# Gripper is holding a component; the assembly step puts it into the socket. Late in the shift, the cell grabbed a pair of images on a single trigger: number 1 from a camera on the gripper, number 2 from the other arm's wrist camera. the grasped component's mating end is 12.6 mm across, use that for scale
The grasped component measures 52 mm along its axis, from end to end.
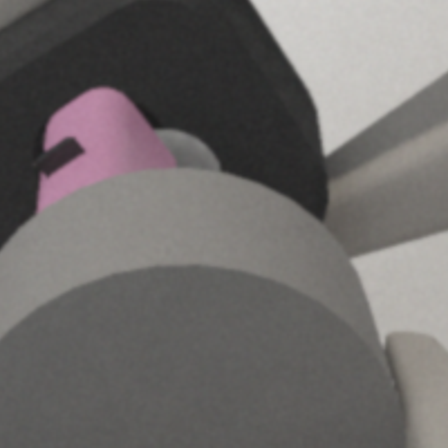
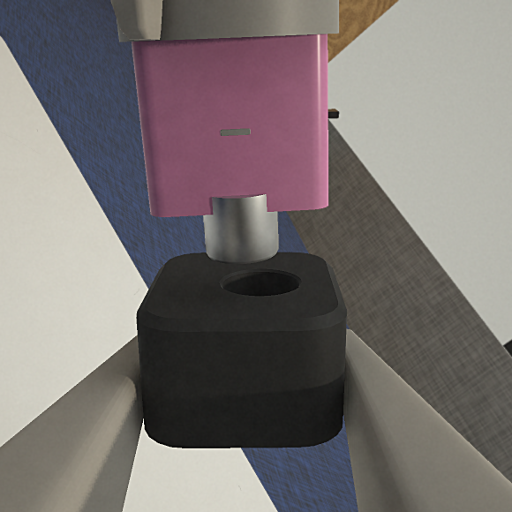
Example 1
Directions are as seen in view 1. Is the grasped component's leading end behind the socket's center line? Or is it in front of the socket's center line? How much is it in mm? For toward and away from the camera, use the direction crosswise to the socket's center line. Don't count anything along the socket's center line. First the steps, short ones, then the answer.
View 1: tip at [161, 184], socket at [104, 160]
View 2: tip at [242, 252], socket at [260, 281]
Let g be the gap along the axis, d the offset away from view 1's camera, and s the offset to the right in view 1
s ≈ 6.2 mm
In view 1 it looks 1.3 mm out along the axis: 0.39 g + 0.92 d - 0.04 s = 1.3
In view 2 it looks 5.2 mm out along the axis: 0.94 g + 0.22 d - 0.25 s = 5.2
Solving: g = 7.5 mm, d = -1.5 mm
Answer: 1.5 mm in front
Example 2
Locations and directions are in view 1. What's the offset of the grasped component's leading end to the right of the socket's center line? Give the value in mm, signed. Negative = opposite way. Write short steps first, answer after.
Tip at [161, 184], socket at [104, 160]
Gap along the axis ≈ 7.4 mm
Pushed straight in, it lands at [164, 156]
Its miss has a component of 58.6 px to the right
Scale that way ≈ 9.4 px/mm
Offset = 58.6 / 9.4 = 6.2 mm
Answer: 6.2
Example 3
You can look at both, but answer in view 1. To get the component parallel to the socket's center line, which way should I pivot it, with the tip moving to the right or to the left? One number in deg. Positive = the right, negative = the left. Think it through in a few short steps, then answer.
Tip at [161, 184]
30 mm back along its center line: [170, 325]
If it were straight, that would be at [148, 324]
The difference has a component of 22.0 px to the right
At about 11.8 px/mm, that's 22.0 / 11.8 = 1.9 mm
Its back end leans asin(1.9 / 30) = 4° that way, so its tip points to the left
Answer: 4
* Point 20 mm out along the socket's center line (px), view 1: [89, 241]
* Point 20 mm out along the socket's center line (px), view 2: [259, 174]
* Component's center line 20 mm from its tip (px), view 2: [235, 135]
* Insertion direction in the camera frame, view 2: [0.00, 0.95, 0.30]
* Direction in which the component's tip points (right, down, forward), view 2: [0.04, 0.94, 0.35]
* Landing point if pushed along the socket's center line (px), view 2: [243, 292]
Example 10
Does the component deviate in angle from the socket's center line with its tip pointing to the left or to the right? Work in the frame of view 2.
Right
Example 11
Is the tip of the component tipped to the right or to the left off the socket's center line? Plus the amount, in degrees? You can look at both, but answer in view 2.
2 degrees right
